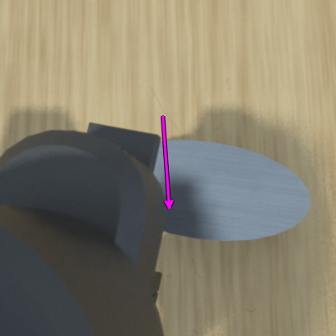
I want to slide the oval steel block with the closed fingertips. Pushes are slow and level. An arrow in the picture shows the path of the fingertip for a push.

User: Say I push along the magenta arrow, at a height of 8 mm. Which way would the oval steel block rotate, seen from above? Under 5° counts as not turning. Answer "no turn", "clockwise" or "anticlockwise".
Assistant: anticlockwise
